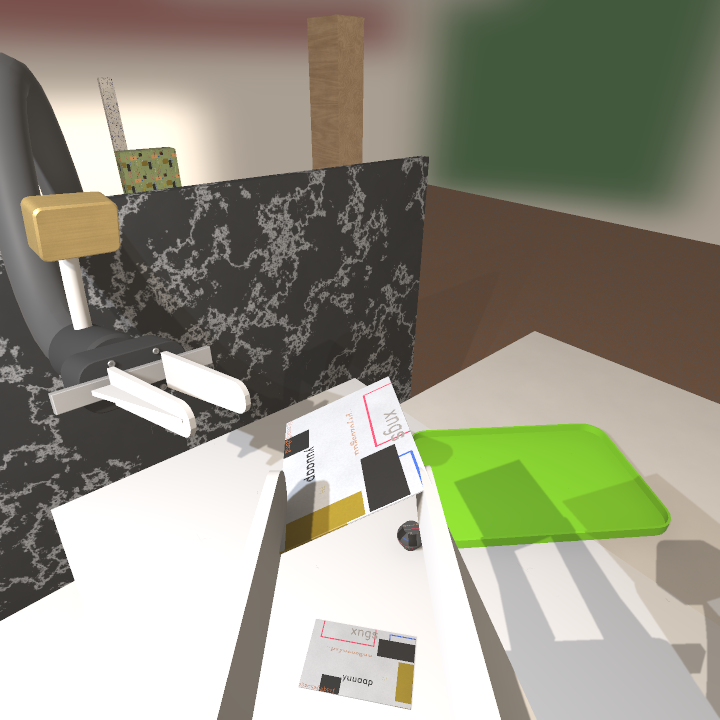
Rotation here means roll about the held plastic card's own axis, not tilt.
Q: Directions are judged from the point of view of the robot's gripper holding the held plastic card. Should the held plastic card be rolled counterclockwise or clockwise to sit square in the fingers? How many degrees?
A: 23° clockwise

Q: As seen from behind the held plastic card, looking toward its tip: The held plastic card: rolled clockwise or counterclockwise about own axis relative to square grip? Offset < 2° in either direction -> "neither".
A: Counterclockwise
